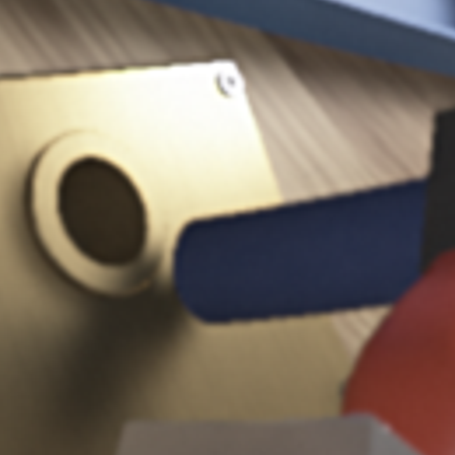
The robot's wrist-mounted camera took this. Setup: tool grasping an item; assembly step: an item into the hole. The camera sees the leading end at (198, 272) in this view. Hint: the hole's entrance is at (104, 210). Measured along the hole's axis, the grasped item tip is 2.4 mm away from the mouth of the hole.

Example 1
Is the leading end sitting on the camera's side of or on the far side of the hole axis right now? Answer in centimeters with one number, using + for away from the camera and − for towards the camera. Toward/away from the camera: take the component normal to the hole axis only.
1.13

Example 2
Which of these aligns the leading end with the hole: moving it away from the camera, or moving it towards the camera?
Towards

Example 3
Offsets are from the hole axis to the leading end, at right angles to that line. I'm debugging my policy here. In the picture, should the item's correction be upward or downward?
Upward

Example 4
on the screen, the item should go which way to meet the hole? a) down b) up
b

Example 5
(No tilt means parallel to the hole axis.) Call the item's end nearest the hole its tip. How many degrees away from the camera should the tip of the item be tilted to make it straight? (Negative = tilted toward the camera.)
9°

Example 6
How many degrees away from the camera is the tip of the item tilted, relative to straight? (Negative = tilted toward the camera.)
-9°

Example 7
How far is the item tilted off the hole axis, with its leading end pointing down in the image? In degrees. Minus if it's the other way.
-10

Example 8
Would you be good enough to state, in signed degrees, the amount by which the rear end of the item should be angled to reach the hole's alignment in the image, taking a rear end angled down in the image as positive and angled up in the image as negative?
-10°
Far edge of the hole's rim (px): (144, 198)
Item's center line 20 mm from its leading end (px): (308, 257)
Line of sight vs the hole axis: 39°
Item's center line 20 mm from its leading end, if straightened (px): (290, 241)
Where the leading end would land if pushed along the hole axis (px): (188, 275)
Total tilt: 13°
